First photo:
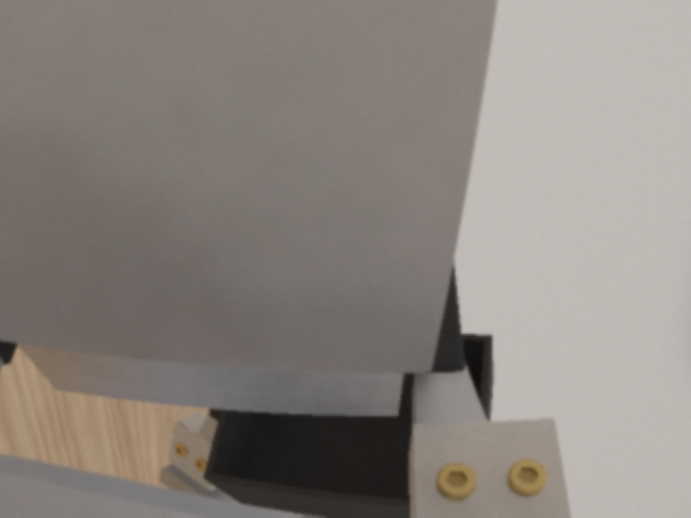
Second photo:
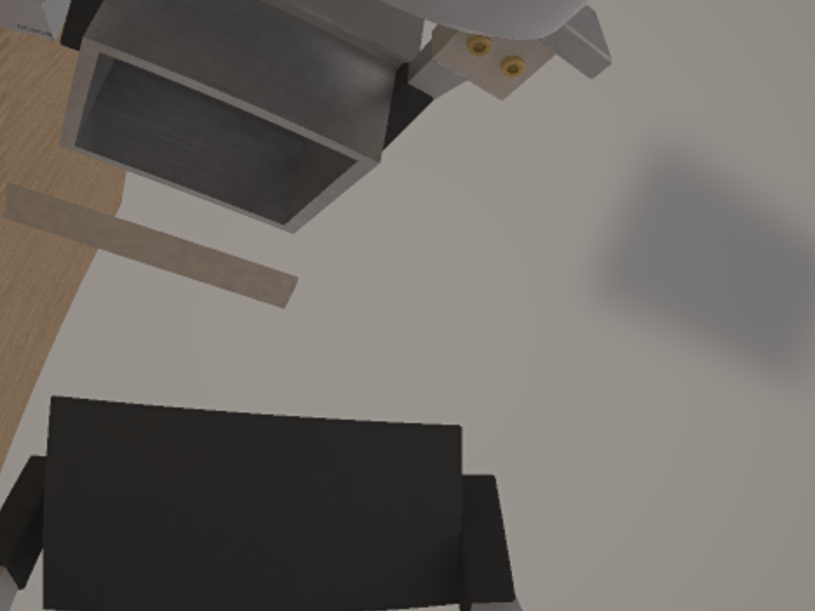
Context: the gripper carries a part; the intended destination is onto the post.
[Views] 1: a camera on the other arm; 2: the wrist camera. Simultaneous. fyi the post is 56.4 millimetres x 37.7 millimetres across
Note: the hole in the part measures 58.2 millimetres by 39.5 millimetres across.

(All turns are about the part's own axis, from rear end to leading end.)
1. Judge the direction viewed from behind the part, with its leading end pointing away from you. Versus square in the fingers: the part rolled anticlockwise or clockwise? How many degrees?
Clockwise, 24 degrees
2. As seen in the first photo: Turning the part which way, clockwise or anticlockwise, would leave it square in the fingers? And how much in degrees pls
Clockwise, 24 degrees
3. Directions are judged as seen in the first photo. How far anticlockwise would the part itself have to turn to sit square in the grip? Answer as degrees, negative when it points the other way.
-24
